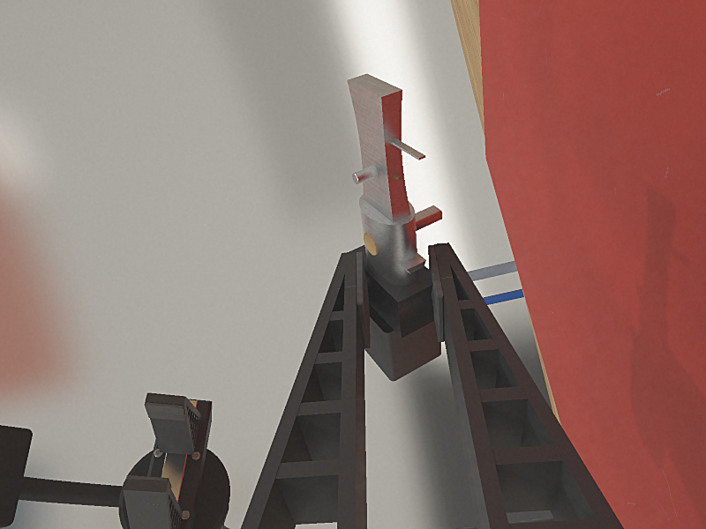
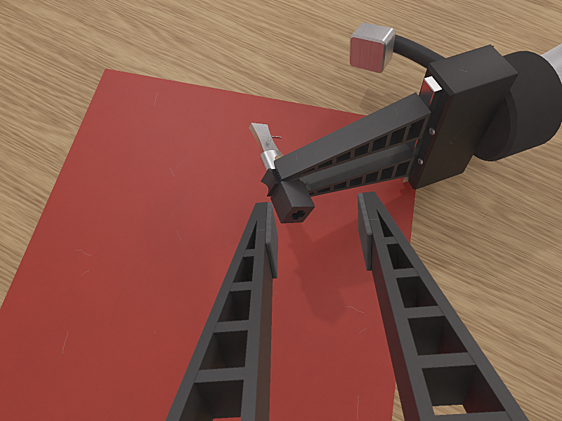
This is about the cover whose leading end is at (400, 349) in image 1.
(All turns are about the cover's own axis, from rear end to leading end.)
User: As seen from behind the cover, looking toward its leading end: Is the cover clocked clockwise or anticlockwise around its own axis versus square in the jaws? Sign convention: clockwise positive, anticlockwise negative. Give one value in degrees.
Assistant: -30.2
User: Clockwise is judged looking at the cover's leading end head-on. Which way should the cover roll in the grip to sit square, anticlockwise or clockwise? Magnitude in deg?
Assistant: 30.2° anticlockwise
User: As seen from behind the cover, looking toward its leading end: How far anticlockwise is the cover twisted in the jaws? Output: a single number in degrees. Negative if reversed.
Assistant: 30.2
